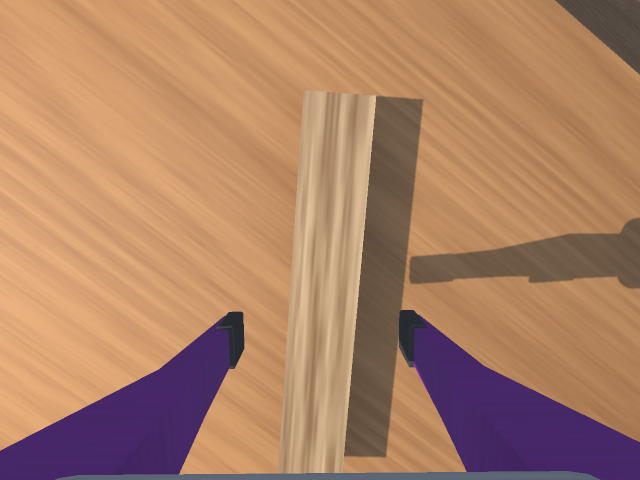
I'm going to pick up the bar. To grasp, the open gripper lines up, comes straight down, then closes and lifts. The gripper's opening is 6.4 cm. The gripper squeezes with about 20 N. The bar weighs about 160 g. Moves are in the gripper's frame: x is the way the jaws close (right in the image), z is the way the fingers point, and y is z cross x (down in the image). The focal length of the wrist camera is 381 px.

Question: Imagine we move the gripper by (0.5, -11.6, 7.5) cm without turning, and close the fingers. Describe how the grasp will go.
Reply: A finger catches its edge, and pushes it aside.
